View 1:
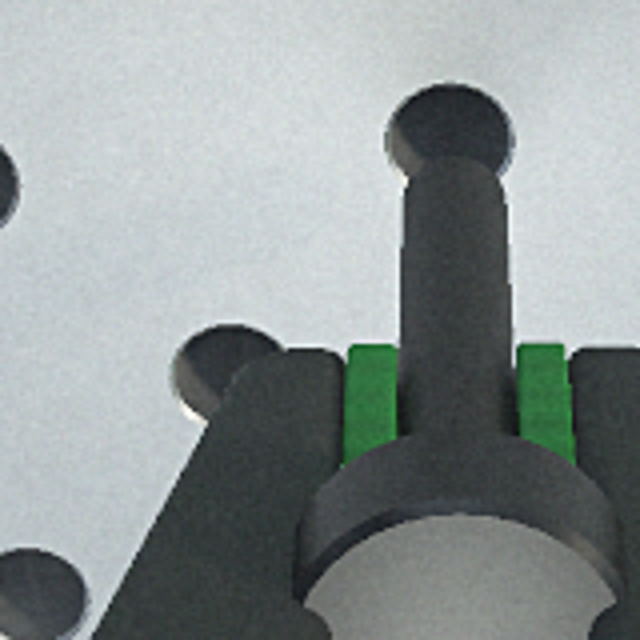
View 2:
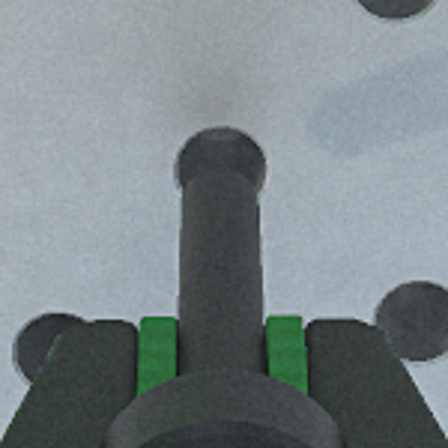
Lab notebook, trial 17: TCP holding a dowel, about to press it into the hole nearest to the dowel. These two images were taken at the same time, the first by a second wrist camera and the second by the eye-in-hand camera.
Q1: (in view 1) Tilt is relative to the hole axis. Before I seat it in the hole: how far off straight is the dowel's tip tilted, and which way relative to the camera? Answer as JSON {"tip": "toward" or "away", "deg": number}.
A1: {"tip": "away", "deg": 2.2}

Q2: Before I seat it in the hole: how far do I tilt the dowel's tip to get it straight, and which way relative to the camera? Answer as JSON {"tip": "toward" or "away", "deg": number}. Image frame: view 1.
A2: {"tip": "toward", "deg": 2.2}

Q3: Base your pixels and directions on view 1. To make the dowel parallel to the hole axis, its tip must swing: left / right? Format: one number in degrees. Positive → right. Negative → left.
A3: 0.0

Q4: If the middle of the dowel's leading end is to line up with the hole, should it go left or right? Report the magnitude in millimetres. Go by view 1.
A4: 0.2 mm left

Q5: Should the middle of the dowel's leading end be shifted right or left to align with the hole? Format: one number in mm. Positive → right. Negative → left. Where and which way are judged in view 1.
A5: -0.2

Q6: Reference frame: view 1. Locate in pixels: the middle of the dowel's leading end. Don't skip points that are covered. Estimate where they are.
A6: (454, 200)

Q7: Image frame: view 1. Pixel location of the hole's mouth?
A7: (449, 142)

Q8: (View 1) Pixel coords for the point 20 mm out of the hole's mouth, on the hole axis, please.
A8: (451, 318)

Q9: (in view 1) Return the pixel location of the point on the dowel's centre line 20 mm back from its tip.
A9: (456, 375)

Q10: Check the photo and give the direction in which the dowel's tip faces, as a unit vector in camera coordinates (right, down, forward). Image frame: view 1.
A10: [0.00, -0.41, 0.91]

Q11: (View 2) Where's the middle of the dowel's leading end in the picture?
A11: (219, 200)

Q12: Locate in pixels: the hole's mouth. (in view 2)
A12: (222, 171)

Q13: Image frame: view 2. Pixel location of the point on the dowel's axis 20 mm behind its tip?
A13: (221, 330)

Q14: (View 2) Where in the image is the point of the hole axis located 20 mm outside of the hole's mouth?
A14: (223, 282)

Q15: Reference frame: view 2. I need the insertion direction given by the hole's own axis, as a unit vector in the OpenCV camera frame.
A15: [0.00, -0.37, 0.93]

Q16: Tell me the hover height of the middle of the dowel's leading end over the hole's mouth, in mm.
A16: 6.4

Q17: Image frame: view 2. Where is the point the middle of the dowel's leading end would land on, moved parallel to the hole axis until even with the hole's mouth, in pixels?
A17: (219, 167)

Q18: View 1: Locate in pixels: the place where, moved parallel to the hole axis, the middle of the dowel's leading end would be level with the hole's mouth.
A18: (453, 147)

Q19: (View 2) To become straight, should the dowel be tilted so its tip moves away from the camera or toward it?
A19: It should be tilted so its tip moves away from the camera.

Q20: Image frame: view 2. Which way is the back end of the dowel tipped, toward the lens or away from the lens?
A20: Away from the lens
